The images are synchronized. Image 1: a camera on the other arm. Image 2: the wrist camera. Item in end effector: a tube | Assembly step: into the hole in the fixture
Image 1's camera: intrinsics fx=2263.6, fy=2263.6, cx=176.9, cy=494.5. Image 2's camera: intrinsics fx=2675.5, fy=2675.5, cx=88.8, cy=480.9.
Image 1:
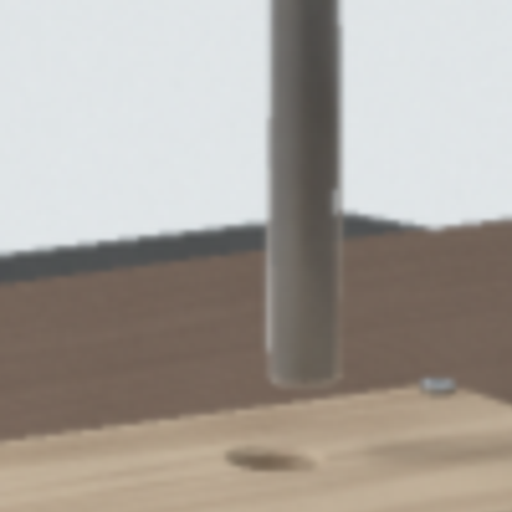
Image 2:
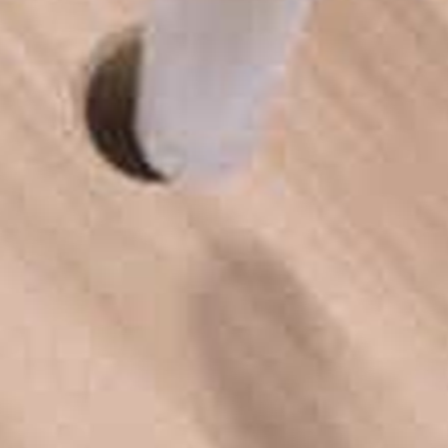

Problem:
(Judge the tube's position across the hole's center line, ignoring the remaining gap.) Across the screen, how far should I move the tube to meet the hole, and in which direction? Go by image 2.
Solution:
2.5 mm to the left

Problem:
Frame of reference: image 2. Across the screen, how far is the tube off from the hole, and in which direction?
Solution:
2.5 mm to the right

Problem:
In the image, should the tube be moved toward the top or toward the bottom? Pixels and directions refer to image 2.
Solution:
Top

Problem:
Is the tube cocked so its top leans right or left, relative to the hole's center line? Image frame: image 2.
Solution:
left

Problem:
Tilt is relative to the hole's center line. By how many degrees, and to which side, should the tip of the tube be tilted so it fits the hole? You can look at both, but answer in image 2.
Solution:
3° to the left

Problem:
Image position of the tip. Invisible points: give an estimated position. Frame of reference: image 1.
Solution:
[304, 380]

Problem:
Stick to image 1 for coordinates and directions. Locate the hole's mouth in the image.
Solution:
[277, 458]

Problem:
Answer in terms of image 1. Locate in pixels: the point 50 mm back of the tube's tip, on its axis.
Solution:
[304, 16]

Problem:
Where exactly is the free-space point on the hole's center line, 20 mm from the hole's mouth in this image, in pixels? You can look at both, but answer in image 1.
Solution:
[281, 317]

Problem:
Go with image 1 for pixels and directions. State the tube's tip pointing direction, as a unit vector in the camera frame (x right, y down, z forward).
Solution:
[0.02, 0.95, 0.32]

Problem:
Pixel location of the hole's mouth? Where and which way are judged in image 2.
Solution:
[158, 107]

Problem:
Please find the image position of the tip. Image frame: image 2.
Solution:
[200, 125]

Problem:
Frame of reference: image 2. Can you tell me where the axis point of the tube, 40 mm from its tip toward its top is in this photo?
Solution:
[225, 11]

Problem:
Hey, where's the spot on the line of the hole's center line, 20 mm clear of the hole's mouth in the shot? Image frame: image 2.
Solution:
[180, 64]

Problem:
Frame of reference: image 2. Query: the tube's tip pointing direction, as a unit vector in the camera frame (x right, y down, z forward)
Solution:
[0.00, 0.05, 1.00]

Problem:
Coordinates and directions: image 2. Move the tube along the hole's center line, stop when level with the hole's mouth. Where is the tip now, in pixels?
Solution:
[187, 145]

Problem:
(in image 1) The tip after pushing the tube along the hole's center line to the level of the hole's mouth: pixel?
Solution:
[301, 455]
